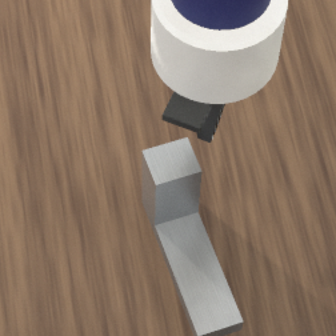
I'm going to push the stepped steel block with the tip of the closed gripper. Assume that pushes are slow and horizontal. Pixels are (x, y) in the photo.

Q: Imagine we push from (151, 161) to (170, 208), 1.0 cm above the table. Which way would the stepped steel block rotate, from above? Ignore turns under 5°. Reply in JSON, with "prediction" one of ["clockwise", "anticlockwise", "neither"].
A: {"prediction": "neither"}
